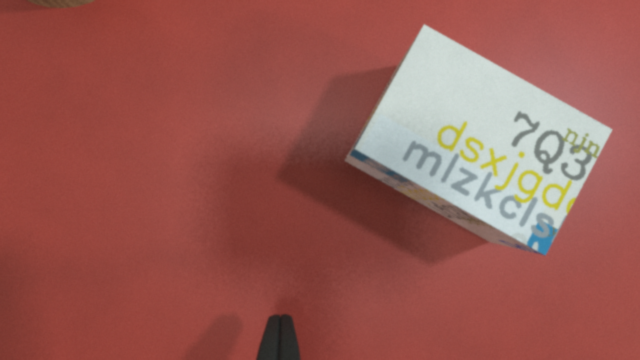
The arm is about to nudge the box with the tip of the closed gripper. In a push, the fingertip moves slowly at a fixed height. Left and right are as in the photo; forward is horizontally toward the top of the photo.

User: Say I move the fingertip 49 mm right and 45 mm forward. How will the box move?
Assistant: It slides along with almost no turn.

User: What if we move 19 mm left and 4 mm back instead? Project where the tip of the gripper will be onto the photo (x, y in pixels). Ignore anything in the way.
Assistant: (216, 331)
